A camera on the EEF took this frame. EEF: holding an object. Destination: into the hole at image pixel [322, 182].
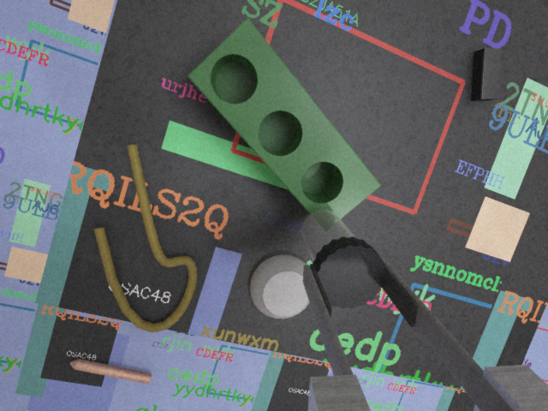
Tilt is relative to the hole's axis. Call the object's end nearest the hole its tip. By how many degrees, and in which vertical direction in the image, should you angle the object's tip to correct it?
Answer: 2° down

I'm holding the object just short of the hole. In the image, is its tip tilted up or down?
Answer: Up

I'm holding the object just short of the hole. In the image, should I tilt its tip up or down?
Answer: Down

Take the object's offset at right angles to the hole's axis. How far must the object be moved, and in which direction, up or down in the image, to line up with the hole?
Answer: 29.4 mm up

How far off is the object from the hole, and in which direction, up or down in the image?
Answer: 29.4 mm down
